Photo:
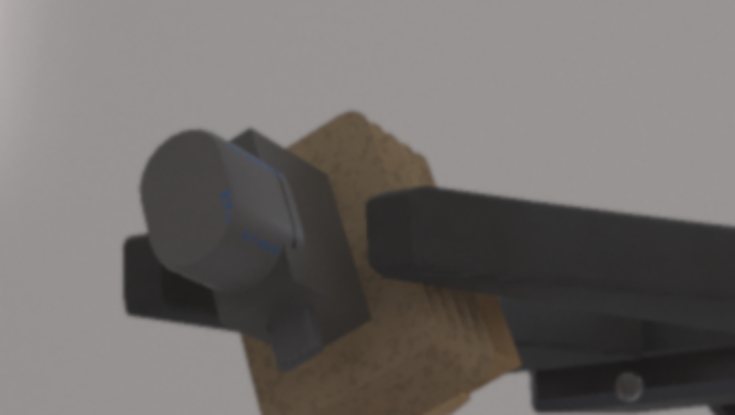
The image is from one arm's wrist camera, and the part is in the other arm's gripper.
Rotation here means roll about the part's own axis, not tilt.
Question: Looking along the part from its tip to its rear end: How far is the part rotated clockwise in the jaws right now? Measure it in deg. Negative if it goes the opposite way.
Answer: -22
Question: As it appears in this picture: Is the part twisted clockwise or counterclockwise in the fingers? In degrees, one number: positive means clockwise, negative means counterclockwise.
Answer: -22
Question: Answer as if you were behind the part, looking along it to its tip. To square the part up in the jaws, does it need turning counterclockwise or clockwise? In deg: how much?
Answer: Counterclockwise, 22°
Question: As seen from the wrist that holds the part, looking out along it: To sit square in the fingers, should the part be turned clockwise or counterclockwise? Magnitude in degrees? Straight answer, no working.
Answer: Counterclockwise, 22°
